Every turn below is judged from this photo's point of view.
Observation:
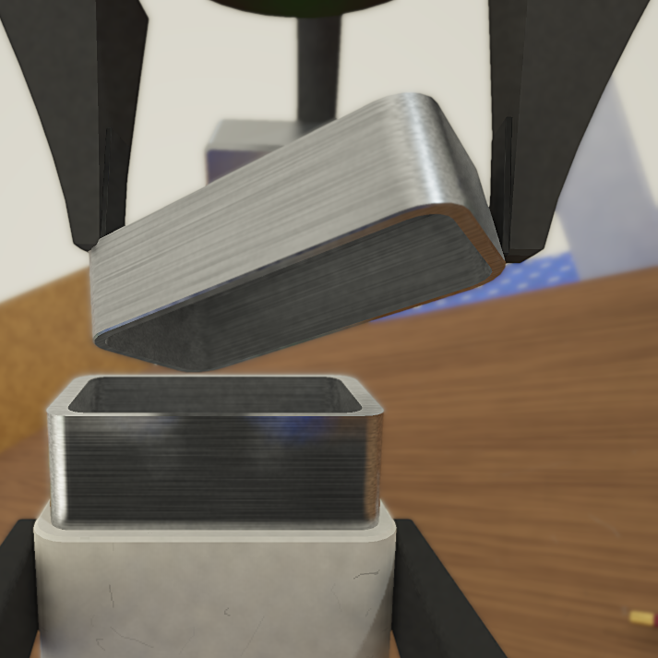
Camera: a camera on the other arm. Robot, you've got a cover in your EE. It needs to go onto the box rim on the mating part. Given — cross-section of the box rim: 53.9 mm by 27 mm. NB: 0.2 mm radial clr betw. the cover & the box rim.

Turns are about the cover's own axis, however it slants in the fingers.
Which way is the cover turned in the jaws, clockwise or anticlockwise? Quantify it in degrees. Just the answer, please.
anticlockwise, 25.4 degrees
